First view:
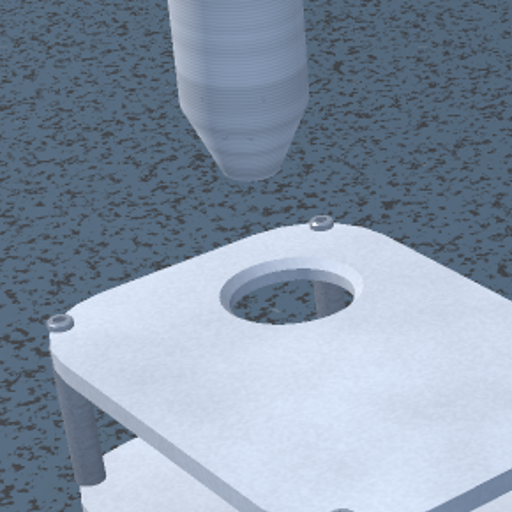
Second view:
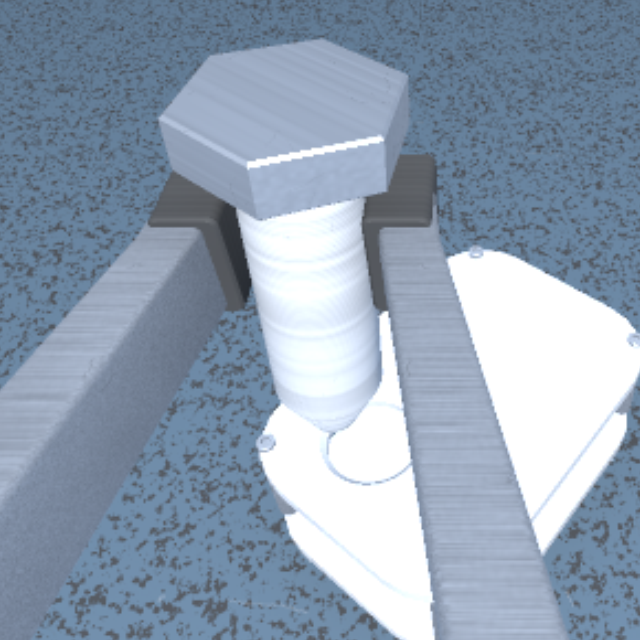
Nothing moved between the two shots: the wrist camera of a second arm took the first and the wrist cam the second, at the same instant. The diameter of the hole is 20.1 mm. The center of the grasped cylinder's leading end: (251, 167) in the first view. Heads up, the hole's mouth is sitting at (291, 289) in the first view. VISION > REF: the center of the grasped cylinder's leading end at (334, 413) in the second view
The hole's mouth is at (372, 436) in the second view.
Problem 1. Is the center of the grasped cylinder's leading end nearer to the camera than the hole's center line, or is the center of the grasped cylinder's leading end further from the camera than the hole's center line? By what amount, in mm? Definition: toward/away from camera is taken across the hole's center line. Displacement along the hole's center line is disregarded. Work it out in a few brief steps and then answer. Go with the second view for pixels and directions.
The second view: bottom at (334, 413), hole at (372, 436)
The first view: bottom at (251, 167), hole at (291, 289)
Let g be the gap along the axis, d the offset away from the second view's camera, and s the offset to the right in the second view
s ≈ -6.5 mm
In the second view it looks 6.0 mm out along the axis: 0.53 g + 0.85 d + 0.03 s = 6.0
In the first view it looks 19.6 mm out along the axis: 0.89 g - 0.03 d - 0.46 s = 19.6
Solving: g = 18.5 mm, d = -4.3 mm
Answer: nearer, 4.3 mm
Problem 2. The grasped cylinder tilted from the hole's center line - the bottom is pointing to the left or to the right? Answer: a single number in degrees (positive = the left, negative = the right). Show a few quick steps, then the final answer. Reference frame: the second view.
Bottom at (334, 413)
50 mm back along its center line: (306, 215)
If it were straight, that would be at (288, 226)
The difference has a component of 20.4 px to the right
At about 6.81 px/mm, that's 20.4 / 6.81 = 3.0 mm
Its top leans asin(3.0 / 50) = 3° that way, so its bottom points to the left
Answer: 3
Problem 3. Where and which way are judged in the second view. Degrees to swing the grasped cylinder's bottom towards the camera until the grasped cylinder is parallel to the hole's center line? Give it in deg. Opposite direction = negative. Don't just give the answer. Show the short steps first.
If it were straight, the grasped cylinder would be seen about 34° from end-on
It's seen about 36° from end-on
Its top leans 36 - 34 = 2° further from the camera, so its bottom points nearer to the camera
Answer: -2
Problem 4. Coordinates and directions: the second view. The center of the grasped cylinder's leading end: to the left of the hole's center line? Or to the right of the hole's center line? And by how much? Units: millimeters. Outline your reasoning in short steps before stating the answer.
Bottom at (334, 413), hole at (372, 436)
Gap along the axis ≈ 18.6 mm
Pushed straight in, it lands at (346, 461)
Its miss has a component of 30.7 px to the left
Scale that way ≈ 4.74 px/mm
Offset = 30.7 / 4.74 = 6.5 mm
Answer: left, 6.5 mm
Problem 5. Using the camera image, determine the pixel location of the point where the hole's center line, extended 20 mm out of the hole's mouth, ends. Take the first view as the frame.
(277, 174)
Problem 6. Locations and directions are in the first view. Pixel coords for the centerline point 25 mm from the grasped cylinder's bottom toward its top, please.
(237, 17)
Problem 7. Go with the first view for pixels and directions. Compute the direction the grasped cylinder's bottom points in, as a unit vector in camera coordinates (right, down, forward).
[-0.01, 0.82, 0.58]
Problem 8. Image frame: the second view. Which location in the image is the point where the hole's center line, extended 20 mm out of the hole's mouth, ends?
(362, 383)
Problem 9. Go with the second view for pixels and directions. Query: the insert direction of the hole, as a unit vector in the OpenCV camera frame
[0.00, 0.72, 0.69]
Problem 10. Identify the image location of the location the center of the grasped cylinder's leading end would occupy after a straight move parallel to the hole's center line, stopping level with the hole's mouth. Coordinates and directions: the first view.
(264, 273)
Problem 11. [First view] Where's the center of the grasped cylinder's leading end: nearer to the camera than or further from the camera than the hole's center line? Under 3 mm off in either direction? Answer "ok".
further
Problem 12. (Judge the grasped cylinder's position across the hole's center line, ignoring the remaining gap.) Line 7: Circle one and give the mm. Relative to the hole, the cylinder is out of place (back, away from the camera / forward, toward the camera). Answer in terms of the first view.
Back, away from the camera, 6.7 mm
